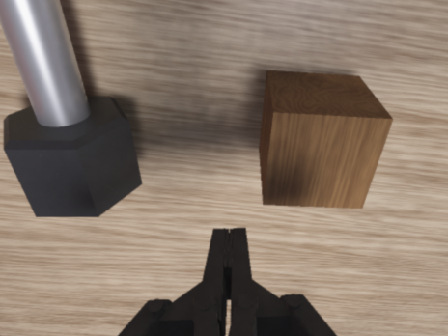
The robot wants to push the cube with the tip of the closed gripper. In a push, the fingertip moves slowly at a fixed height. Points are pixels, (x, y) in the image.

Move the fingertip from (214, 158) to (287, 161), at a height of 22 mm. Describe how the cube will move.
It slides, and turns counterclockwise by about 30° (seen from above).
